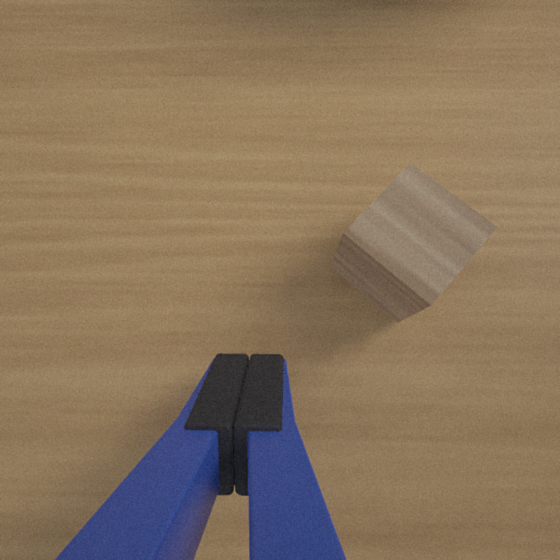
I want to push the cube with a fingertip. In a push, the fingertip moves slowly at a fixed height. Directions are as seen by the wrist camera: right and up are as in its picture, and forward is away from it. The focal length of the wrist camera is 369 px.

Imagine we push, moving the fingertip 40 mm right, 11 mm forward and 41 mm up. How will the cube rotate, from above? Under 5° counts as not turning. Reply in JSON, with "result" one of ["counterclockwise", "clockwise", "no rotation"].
{"result": "clockwise"}

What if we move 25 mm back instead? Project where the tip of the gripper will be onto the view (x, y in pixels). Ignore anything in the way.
[239, 413]

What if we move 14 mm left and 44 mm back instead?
[139, 455]

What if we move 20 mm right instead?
[322, 380]
